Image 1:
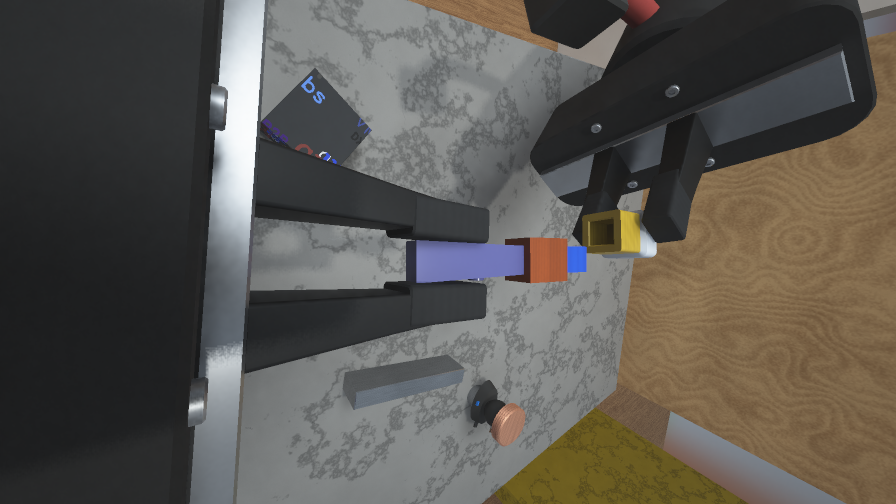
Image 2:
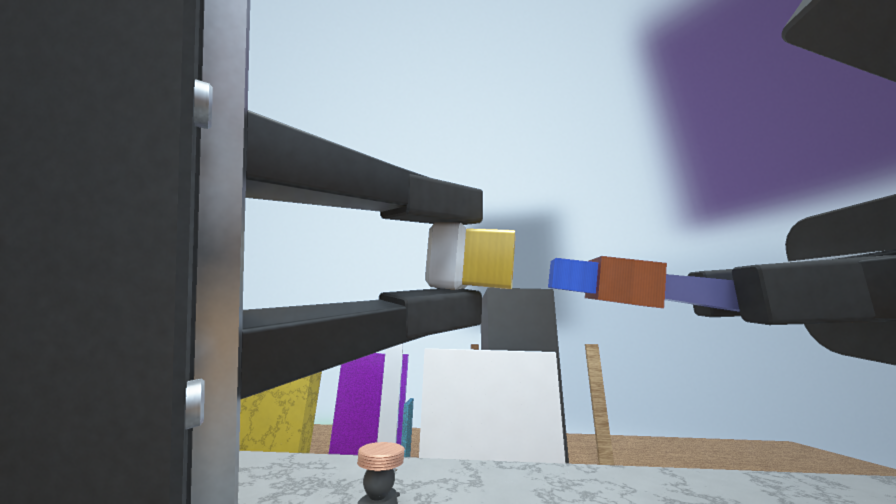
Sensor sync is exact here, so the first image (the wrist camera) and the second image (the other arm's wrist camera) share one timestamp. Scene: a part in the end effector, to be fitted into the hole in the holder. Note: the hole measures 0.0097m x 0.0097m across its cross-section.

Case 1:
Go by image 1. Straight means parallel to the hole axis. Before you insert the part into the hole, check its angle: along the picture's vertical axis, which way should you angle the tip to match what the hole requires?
Down
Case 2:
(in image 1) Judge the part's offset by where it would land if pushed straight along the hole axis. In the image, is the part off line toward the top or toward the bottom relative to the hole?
Toward the bottom
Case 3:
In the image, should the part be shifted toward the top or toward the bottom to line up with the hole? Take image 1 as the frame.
Toward the top
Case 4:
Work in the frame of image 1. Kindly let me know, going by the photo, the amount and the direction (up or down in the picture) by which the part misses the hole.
Down, 11.1 mm
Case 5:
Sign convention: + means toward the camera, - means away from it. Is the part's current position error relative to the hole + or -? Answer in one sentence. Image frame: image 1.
The error is -.
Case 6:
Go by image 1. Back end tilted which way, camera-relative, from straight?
Away from the camera.
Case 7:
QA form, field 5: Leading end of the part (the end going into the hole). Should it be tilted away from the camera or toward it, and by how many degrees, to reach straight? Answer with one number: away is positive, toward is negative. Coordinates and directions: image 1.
3°
